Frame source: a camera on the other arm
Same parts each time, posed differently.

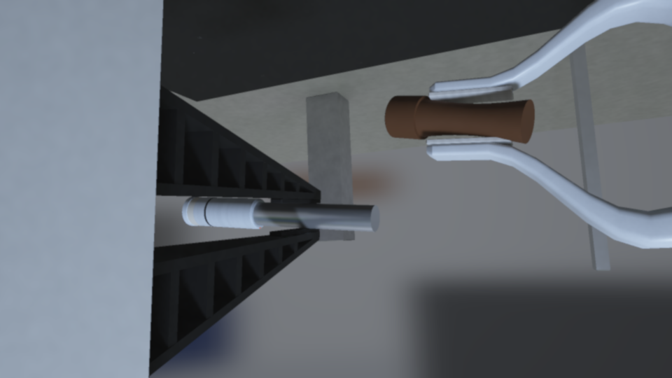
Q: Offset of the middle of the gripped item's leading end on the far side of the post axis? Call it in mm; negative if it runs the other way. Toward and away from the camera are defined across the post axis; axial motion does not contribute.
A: 6.5
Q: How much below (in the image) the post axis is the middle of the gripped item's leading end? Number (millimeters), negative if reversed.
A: -33.9
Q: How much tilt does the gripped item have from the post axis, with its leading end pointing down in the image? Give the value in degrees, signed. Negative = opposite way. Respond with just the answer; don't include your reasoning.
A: -7
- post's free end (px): [375, 218]

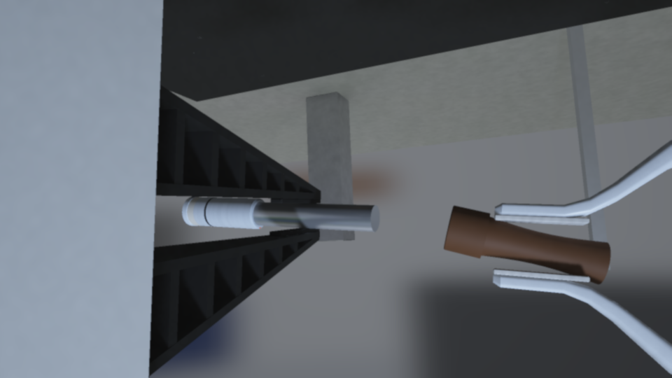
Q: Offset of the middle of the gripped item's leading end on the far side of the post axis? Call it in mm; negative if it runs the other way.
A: -0.2
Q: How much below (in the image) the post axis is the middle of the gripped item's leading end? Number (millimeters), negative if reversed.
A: 1.8
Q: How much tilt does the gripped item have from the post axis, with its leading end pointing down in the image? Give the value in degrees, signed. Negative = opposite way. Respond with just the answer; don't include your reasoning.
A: -11
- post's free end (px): [375, 218]

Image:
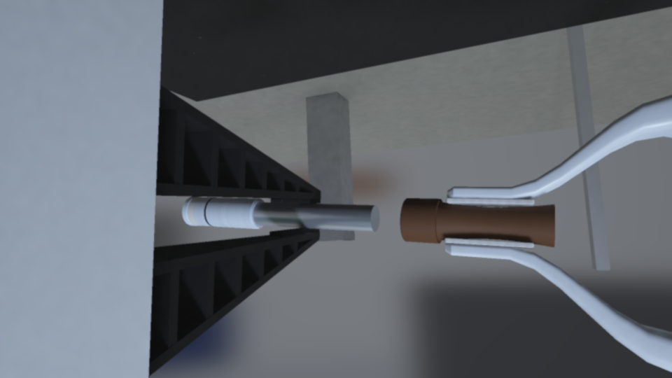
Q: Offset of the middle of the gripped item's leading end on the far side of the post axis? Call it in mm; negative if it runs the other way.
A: 0.0
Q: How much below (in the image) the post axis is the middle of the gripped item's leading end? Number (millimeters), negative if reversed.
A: 0.0
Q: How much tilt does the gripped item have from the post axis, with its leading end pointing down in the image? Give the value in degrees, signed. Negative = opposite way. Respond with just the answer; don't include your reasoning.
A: 0
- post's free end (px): [375, 218]

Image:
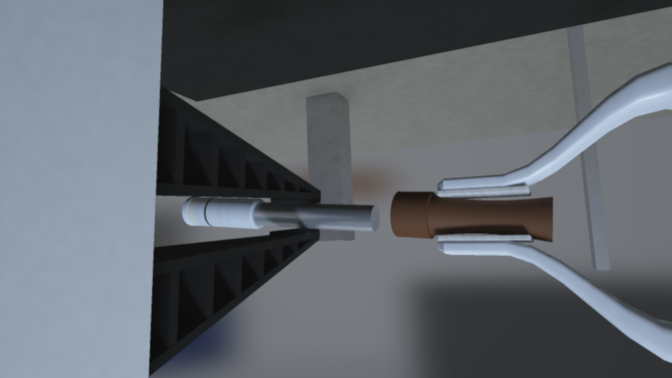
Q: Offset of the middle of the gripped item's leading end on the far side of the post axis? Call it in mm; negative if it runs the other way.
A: -7.3
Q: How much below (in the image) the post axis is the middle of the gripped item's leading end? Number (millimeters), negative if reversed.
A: -1.7
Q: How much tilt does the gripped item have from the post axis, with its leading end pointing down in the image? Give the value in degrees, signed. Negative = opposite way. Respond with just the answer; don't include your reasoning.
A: 0
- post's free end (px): [375, 218]

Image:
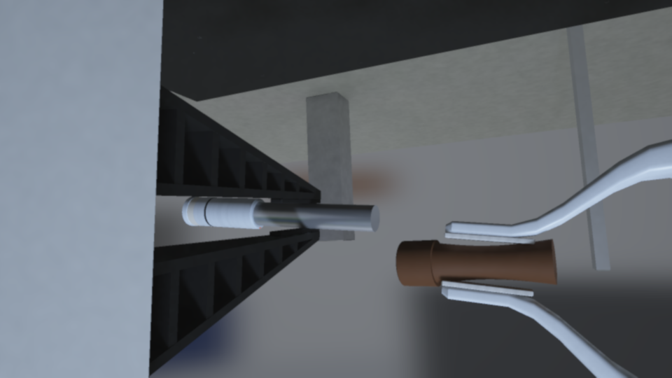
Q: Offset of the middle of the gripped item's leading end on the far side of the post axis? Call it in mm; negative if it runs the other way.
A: -1.3
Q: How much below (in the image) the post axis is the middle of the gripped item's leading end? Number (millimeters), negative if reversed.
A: 13.8
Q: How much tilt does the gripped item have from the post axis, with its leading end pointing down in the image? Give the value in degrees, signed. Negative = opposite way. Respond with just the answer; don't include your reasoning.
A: 5
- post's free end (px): [375, 218]
